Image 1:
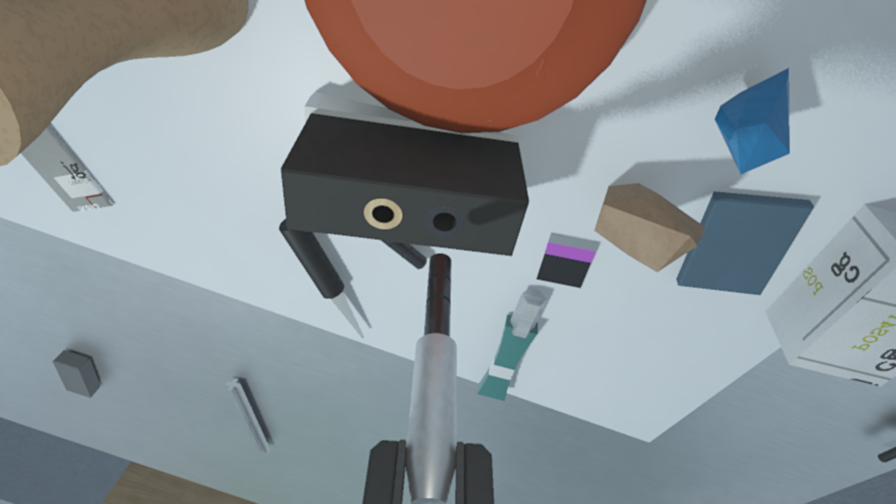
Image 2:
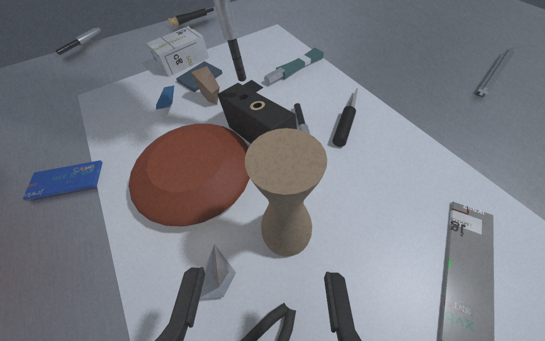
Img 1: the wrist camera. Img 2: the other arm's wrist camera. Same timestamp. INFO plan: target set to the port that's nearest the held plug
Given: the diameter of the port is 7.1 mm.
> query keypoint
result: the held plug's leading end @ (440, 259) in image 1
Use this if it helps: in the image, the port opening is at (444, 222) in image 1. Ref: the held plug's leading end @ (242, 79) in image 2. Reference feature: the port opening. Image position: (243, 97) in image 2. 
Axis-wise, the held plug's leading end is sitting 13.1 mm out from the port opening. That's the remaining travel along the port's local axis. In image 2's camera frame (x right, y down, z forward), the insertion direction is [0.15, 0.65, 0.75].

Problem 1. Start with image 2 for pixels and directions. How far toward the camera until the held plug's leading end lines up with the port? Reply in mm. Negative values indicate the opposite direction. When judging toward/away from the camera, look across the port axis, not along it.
1

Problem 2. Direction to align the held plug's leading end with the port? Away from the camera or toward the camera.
Toward

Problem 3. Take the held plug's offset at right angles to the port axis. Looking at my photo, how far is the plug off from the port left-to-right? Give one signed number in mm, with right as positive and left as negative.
+3 mm

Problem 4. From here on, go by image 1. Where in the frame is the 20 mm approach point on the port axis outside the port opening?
(442, 268)

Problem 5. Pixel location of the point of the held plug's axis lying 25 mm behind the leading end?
(437, 329)

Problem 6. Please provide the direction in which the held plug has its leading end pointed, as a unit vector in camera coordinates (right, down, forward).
[0.02, -0.66, 0.75]

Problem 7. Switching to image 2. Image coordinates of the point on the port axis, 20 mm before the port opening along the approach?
(236, 72)

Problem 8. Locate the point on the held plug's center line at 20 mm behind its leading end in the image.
(235, 52)

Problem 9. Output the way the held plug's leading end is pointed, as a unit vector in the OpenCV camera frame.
[0.15, 0.65, 0.75]

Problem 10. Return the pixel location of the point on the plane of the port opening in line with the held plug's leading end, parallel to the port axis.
(246, 95)

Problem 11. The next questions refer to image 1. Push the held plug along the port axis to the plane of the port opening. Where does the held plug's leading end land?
(442, 229)
